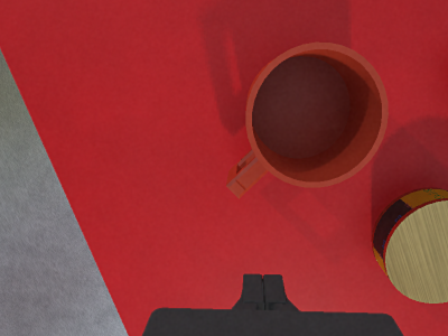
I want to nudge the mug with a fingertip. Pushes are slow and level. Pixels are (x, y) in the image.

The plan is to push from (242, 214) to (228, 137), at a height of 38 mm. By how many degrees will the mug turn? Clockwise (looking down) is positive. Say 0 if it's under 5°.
31
